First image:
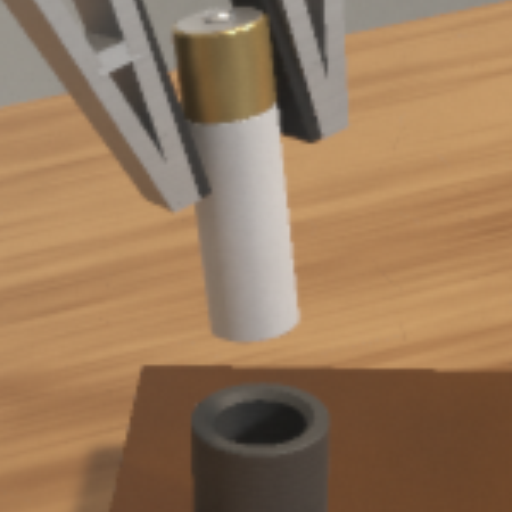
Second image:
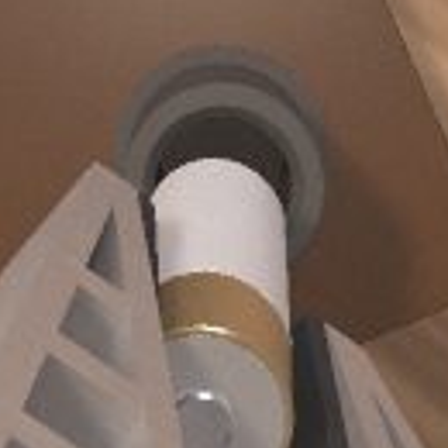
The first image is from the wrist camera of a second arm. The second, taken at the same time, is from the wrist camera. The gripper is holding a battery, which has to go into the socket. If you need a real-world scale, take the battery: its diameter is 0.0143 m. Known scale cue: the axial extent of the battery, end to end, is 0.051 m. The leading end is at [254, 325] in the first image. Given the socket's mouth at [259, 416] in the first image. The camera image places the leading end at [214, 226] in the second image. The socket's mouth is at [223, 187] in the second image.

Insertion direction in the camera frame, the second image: [0.05, 0.09, 0.99]
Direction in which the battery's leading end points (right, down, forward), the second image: [0.08, -0.04, 1.00]
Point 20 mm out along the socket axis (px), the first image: [260, 310]
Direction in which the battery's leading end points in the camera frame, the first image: [0.18, 0.86, 0.47]

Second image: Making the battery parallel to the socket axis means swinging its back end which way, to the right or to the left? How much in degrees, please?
Right, 2 degrees

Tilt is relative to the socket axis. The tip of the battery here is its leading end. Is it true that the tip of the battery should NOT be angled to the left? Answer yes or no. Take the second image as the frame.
no
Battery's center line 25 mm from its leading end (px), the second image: [209, 308]
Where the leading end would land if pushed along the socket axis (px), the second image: [213, 201]
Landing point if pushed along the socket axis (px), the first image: [254, 411]

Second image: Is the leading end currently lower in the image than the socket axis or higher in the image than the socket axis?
Lower

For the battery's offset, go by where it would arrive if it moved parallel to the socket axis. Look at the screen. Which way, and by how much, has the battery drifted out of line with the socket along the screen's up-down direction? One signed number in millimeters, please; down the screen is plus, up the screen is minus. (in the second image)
+1.5 mm

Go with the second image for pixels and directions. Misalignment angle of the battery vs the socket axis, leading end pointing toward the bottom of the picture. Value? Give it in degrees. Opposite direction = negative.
-7

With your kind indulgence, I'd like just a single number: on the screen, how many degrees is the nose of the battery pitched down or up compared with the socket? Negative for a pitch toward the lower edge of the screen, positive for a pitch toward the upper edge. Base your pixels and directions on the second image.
+7°

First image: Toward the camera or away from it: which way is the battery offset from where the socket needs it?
Away
